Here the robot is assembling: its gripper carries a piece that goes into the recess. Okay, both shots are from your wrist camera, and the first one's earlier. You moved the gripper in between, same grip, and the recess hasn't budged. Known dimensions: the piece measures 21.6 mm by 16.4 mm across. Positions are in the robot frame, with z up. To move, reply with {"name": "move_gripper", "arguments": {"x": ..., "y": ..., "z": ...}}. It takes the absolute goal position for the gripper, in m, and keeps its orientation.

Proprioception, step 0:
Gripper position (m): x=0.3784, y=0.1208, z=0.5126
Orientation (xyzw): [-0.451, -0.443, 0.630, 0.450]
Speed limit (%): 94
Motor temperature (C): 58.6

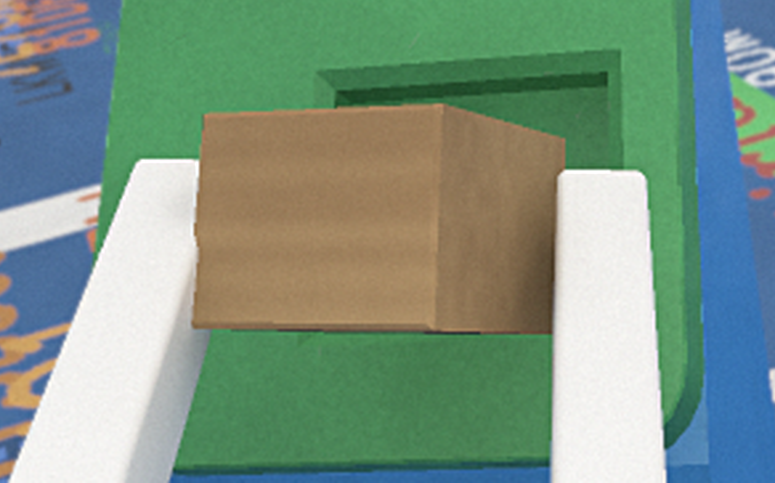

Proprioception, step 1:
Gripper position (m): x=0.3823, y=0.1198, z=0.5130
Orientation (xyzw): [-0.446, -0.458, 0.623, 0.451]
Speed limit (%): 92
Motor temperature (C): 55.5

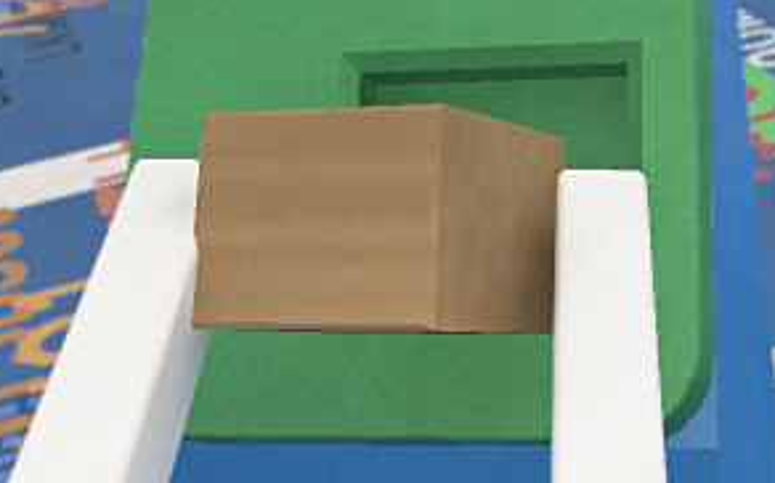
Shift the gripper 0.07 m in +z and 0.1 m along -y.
{"name": "move_gripper", "arguments": {"x": 0.3823, "y": 0.0198, "z": 0.5830}}
